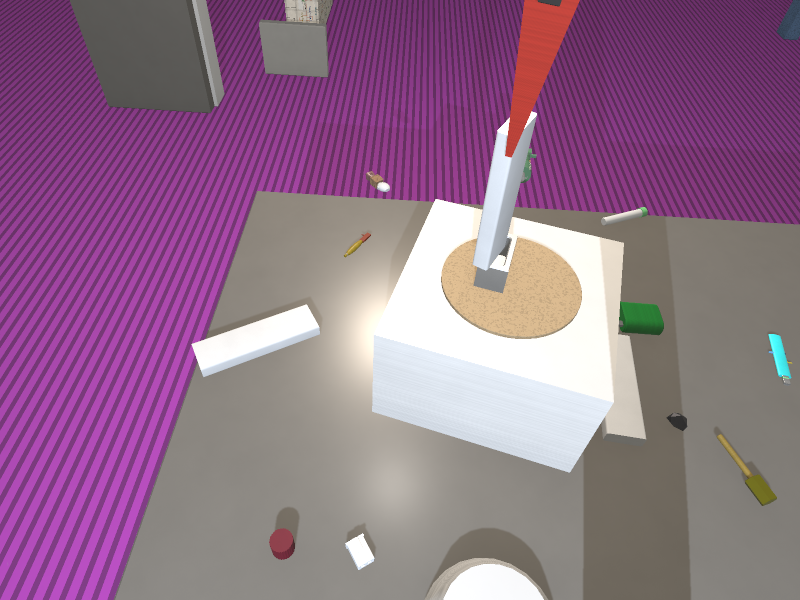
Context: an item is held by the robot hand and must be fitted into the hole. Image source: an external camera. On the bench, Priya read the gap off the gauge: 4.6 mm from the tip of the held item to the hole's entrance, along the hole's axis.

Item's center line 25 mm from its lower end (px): (493, 233)
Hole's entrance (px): (498, 249)
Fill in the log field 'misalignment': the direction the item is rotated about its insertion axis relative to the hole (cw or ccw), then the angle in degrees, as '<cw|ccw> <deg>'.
cw 14.6
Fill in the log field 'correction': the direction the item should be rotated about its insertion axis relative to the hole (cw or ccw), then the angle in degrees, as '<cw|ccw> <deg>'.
ccw 14.6
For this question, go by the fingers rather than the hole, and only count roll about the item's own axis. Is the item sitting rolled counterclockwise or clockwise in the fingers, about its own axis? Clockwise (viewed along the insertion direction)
Clockwise
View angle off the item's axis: 46.7°
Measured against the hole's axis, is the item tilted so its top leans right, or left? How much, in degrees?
0.4° left
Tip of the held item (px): (488, 254)
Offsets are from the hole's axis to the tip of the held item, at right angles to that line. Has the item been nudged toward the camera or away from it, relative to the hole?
Toward it
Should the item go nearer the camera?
No
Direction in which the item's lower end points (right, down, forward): [-0.03, 0.65, 0.76]
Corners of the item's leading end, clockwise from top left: (491, 239), (505, 245), (486, 271), (471, 264)
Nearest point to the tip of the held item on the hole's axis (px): (499, 245)
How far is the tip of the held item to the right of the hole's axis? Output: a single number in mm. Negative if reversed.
-7
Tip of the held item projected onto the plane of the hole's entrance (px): (488, 258)
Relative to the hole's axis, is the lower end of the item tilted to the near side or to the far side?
Far side
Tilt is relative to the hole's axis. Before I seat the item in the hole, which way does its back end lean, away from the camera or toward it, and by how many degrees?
Toward the camera, by 1.6 degrees.
